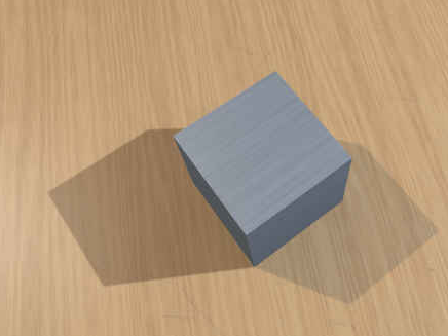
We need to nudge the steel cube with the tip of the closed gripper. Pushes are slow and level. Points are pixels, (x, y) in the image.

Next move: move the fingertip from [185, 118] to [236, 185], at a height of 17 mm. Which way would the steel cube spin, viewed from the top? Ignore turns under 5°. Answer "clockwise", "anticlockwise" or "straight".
anticlockwise
